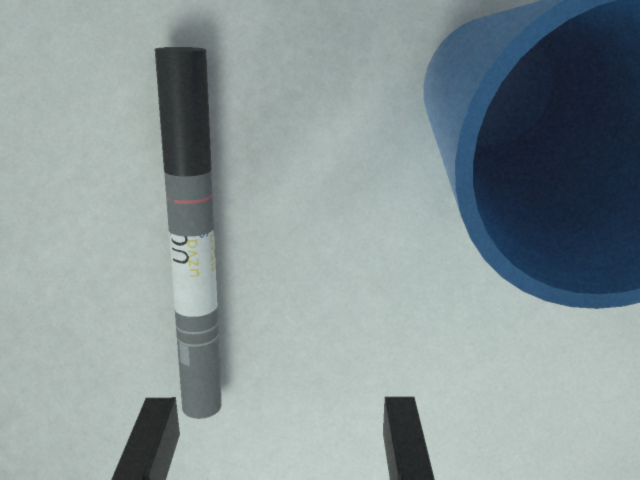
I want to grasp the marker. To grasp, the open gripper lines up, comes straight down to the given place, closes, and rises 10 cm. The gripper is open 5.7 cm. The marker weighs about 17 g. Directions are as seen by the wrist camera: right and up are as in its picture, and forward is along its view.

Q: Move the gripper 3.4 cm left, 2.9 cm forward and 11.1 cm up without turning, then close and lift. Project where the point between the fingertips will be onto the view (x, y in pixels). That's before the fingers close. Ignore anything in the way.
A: [183, 48]

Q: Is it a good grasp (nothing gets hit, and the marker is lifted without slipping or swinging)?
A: Yes.

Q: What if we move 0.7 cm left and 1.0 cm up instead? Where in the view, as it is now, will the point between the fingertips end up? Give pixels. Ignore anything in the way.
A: [255, 379]

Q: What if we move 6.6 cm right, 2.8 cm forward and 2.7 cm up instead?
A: [491, 306]

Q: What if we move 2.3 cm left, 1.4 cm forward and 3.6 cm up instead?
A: [208, 283]

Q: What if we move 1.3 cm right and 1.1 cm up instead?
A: [329, 374]

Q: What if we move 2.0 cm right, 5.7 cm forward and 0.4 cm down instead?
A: [345, 379]

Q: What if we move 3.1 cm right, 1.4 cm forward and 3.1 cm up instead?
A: [385, 298]

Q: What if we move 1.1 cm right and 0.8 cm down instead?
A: [318, 445]

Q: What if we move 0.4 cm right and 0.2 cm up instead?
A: [293, 408]
